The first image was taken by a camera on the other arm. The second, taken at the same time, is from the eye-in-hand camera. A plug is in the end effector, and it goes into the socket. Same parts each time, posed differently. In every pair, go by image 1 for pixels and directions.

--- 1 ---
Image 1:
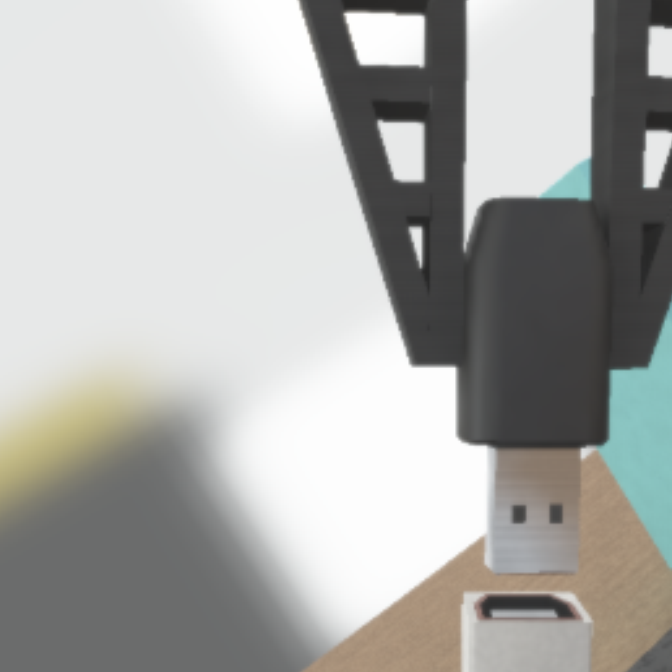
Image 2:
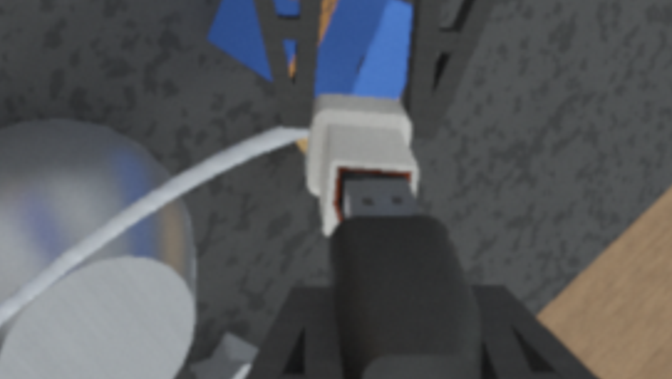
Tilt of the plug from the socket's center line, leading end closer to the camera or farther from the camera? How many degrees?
closer, 2.2 degrees
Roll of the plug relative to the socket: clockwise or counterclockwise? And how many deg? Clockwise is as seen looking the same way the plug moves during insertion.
counterclockwise, 5.6 degrees
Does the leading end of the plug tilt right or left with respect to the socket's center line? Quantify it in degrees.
left, 0.1 degrees
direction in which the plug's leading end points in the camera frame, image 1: [-0.01, 1.00, 0.09]

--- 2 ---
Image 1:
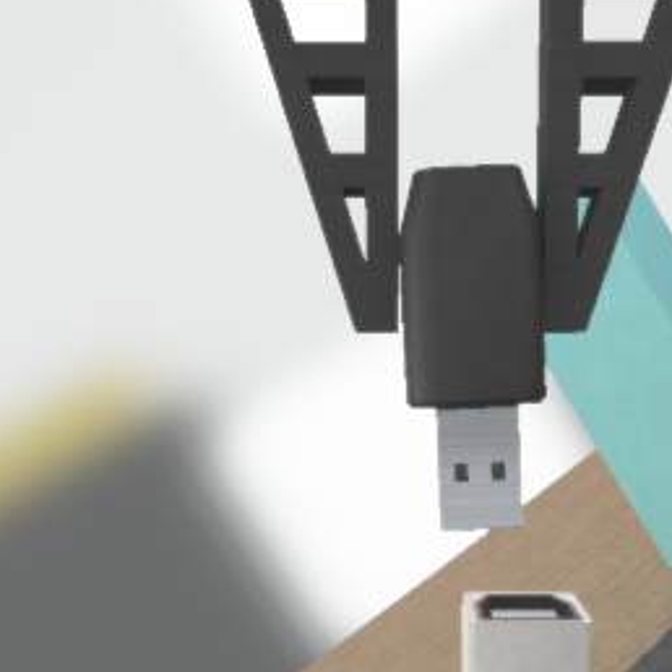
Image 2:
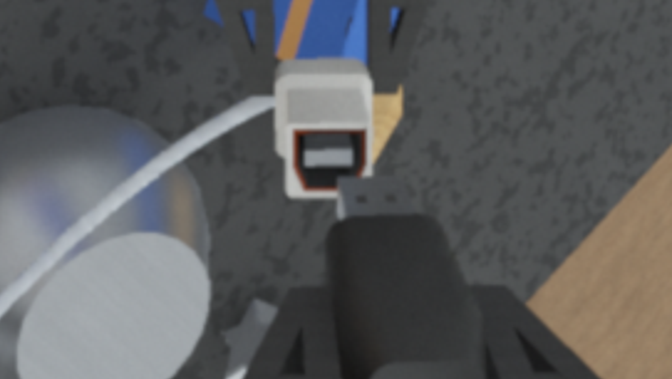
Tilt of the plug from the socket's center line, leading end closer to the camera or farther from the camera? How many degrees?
closer, 1.6 degrees
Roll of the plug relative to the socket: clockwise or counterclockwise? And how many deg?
0.0 degrees
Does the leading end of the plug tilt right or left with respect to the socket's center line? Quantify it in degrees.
right, 2.8 degrees
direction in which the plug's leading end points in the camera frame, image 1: [0.05, 0.99, 0.10]

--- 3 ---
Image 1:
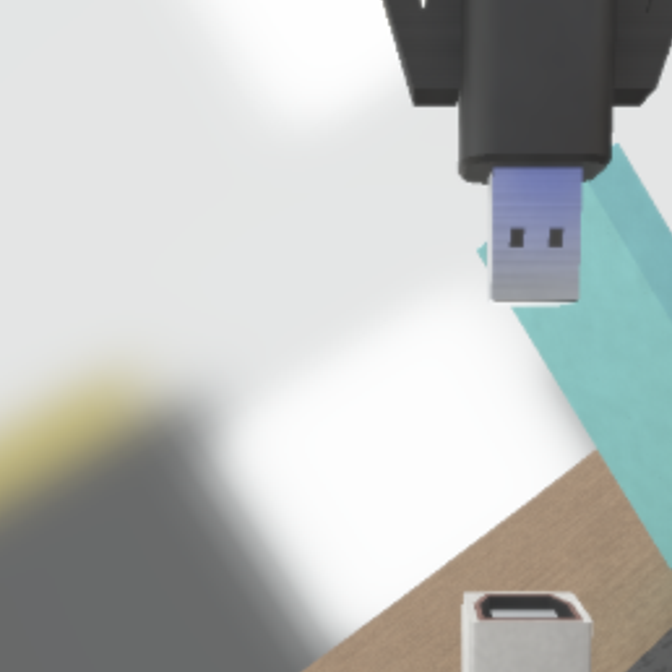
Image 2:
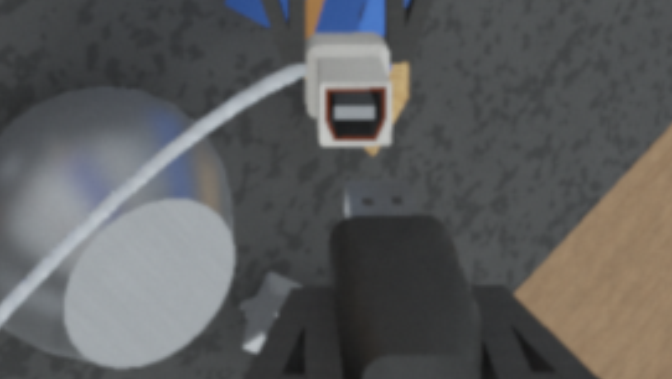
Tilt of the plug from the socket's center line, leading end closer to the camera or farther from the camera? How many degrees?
0.0 degrees
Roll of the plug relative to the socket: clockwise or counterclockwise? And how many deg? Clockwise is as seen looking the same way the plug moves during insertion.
0.0 degrees
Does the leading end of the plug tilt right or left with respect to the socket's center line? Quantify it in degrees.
0.0 degrees
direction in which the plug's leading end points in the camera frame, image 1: [0.00, 0.99, 0.13]
